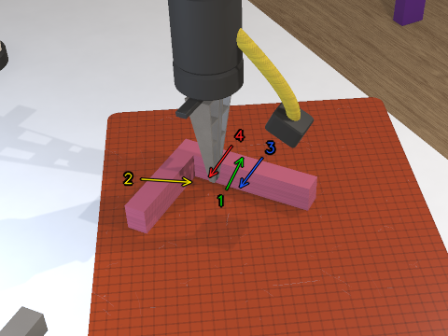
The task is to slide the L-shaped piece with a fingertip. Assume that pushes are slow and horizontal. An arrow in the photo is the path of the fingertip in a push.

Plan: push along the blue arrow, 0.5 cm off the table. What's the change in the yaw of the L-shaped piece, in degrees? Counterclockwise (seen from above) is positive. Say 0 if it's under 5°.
-12
